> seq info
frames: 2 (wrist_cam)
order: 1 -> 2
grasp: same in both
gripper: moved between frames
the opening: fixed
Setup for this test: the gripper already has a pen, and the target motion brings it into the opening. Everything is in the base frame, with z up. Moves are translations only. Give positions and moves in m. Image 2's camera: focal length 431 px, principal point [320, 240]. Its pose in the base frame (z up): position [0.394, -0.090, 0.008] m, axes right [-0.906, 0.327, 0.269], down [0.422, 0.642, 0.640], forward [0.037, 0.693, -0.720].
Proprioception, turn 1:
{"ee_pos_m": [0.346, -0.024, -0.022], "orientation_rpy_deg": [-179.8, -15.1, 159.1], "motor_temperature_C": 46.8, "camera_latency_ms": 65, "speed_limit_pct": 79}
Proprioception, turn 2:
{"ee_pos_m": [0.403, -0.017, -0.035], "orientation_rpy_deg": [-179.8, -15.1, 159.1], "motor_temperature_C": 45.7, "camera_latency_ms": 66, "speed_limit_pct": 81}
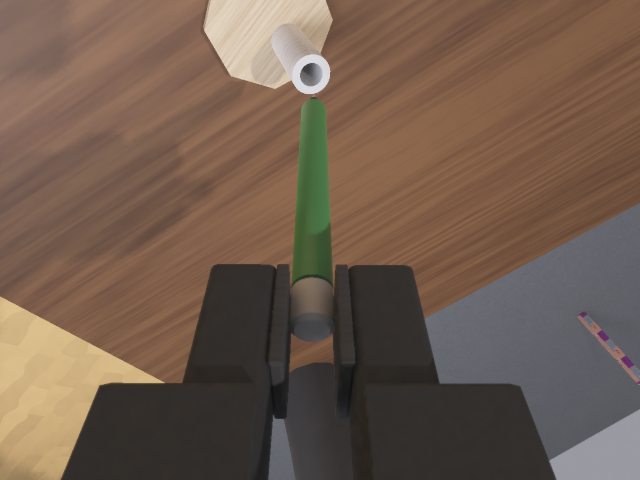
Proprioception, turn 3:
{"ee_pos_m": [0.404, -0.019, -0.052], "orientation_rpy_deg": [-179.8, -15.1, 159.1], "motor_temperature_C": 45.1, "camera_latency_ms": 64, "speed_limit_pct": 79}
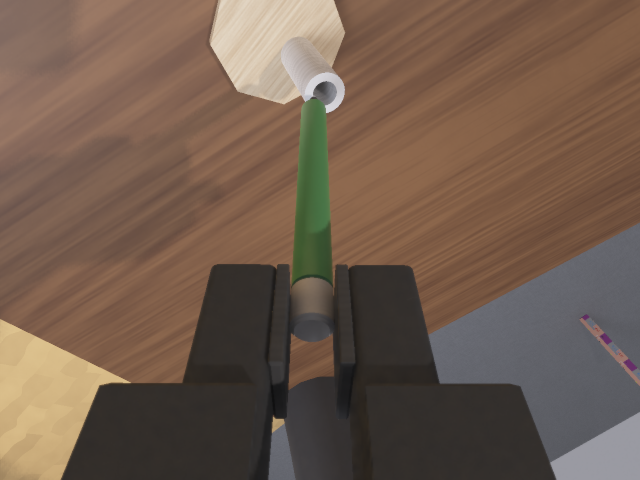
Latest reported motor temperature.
45.1 C
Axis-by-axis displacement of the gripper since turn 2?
[0.001, -0.002, -0.017]
